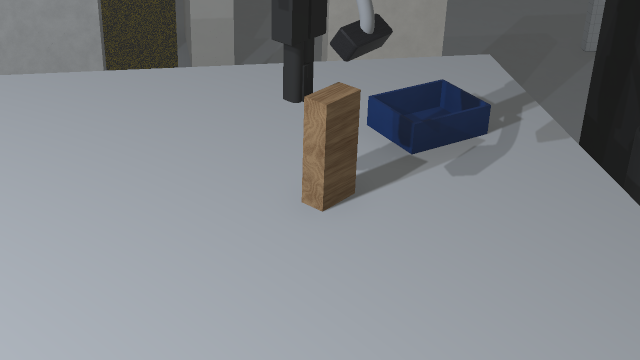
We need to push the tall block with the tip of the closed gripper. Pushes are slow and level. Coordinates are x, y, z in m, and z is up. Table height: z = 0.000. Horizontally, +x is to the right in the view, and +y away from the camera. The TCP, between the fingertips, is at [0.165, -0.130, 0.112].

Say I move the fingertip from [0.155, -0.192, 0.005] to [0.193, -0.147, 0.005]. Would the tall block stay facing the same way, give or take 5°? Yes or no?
Yes
